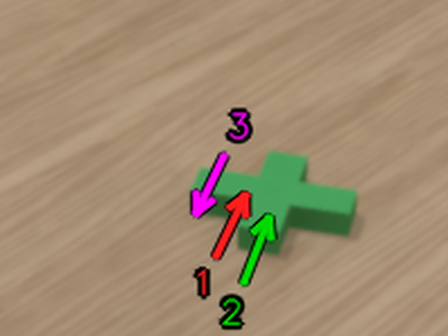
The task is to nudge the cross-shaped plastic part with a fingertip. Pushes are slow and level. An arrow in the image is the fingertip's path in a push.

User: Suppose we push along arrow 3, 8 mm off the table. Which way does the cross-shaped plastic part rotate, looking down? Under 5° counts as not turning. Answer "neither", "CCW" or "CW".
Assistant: CCW
